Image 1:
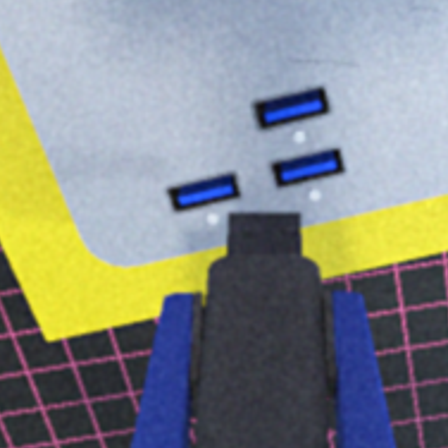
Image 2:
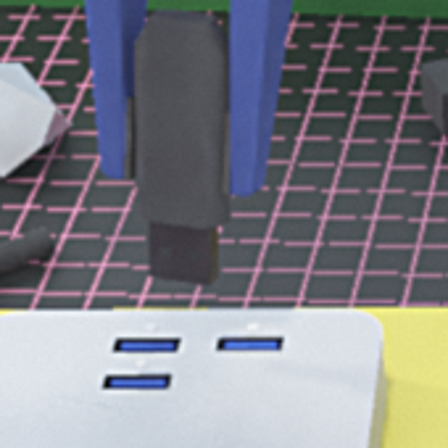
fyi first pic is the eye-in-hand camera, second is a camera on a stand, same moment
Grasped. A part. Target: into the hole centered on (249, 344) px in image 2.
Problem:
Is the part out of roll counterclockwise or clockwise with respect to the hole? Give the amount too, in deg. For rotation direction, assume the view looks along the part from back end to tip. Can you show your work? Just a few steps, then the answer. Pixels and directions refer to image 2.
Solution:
Across its tip, its midline runs from [153, 273] to [214, 283]
Matched to the hole, that would run from [150, 276] to [216, 280]
So it's rolled about 15° clockwise
Answer: 15° clockwise
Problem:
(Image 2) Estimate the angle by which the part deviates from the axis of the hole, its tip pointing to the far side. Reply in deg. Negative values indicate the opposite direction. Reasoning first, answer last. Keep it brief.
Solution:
If it were straight, the part would be seen about 57° from end-on
It's seen about 68° from end-on
Its back end leans 68 - 57 = 11° to the far side, so its tip points to the near side
Answer: -11
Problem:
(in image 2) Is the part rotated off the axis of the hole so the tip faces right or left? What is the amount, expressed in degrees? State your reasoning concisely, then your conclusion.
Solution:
Tip at [183, 278]
50 mm back along its center line: [184, 18]
If it were straight, that would be at [155, 40]
The difference has a component of 30.1 px right
At about 5.79 px/mm, that's 30.1 / 5.79 = 5.2 mm
Its back end leans asin(5.2 / 50) = 6° that way, so its tip points left
Answer: 6° left
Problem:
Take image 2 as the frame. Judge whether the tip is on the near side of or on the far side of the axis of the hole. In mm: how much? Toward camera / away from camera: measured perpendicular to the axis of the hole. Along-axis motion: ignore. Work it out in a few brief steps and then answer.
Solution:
Image 2: tip at [183, 278], hole at [249, 344]
Image 1: tip at [264, 221], hole at [204, 192]
Let g be the gap along the axis, d the offset away from image 2's camera, and s the offset to the right in image 2
s ≈ -10.8 mm
In image 2 it looks 13.4 mm out along the axis: 0.82 g + 0.57 d + 0.01 s = 13.4
In image 1 it looks 10.5 mm across the axis (right is positive): 0.54 d - 0.84 s = 10.5
Solving: g = 14.6 mm, d = 2.6 mm
Answer: 2.6 mm to the far side
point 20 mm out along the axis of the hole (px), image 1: [197, 250]
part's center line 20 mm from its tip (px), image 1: [263, 310]
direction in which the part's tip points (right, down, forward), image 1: [-0.01, -0.67, 0.74]
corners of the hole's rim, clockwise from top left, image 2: [217, 336], [285, 336], [282, 351], [214, 352]
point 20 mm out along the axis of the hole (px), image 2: [240, 255]
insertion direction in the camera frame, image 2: [-0.02, 0.84, 0.54]
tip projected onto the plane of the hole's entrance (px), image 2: [191, 343]
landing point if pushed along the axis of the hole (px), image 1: [264, 181]
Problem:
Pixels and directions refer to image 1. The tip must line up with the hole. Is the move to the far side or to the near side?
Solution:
far side
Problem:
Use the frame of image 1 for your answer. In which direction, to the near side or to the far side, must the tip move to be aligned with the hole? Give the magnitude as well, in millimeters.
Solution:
2.9 mm to the far side
